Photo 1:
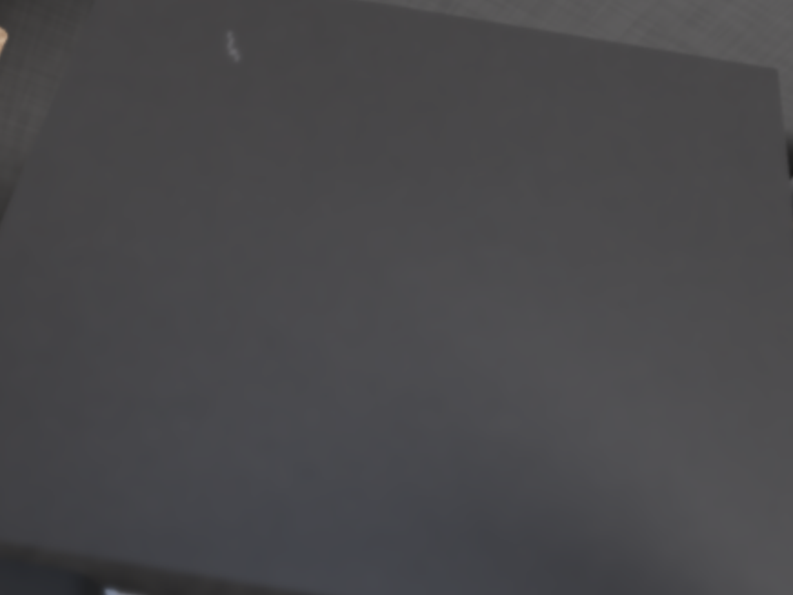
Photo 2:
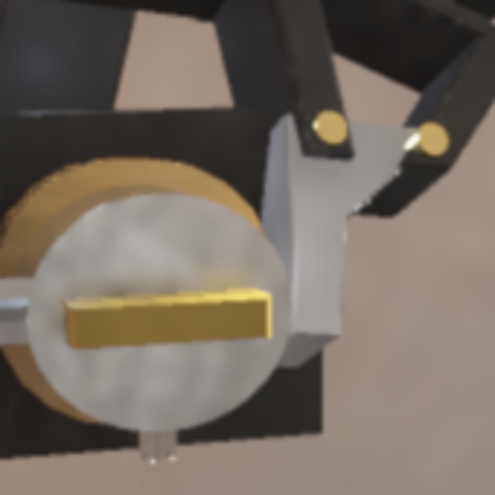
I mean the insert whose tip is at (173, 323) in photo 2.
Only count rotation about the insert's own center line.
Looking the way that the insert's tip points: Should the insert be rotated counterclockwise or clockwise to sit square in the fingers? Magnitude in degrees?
counterclockwise, 8°

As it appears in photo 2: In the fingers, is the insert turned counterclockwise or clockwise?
counterclockwise
